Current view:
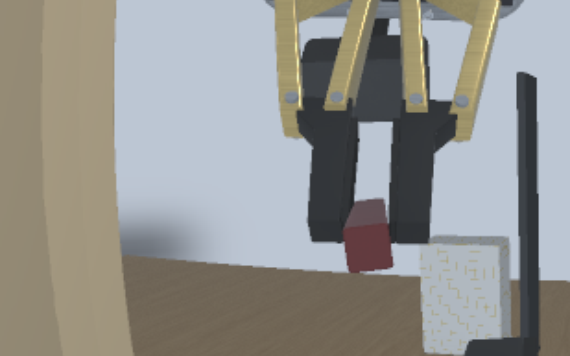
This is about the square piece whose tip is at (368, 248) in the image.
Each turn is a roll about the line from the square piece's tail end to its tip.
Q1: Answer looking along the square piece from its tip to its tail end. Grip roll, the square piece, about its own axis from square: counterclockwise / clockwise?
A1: counterclockwise

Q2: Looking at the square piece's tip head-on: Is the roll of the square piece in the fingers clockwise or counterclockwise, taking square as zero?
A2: counterclockwise

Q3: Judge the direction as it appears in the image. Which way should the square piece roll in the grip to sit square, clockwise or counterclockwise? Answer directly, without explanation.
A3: clockwise
